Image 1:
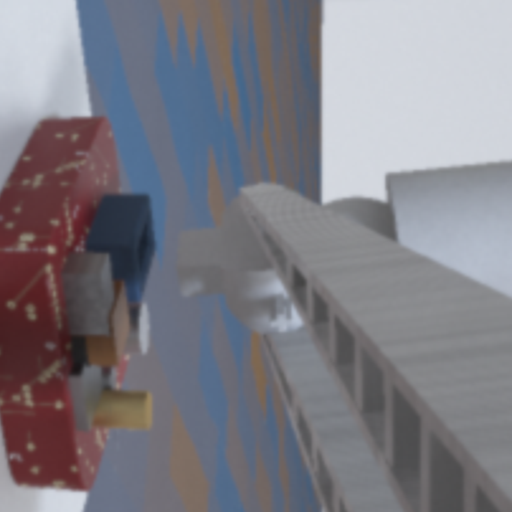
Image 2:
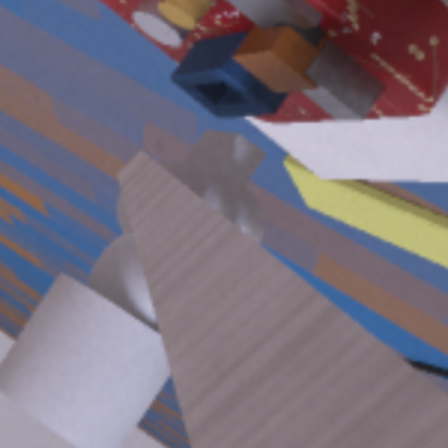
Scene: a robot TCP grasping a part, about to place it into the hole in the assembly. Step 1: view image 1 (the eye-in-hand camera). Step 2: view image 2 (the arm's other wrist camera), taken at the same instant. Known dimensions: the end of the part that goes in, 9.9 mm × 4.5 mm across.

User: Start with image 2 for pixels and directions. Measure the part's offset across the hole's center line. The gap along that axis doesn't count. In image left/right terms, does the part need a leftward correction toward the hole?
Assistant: Yes
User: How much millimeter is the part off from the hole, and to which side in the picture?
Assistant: 4.9 mm to the right
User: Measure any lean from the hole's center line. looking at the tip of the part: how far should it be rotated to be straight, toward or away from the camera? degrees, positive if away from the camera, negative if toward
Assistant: +6°
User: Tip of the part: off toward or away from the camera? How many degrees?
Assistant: Toward, 6°
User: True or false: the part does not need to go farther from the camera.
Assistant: False
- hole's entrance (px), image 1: (145, 246)
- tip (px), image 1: (180, 263)
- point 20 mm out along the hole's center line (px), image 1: (293, 247)
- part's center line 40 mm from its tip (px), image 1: (510, 234)
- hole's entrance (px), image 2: (219, 96)
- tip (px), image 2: (235, 140)
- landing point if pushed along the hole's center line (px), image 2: (261, 103)
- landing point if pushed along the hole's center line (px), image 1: (135, 262)
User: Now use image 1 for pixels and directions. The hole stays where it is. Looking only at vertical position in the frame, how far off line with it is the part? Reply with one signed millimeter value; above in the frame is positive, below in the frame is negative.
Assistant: -2.2 mm
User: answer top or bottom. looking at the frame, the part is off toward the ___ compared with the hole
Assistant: bottom
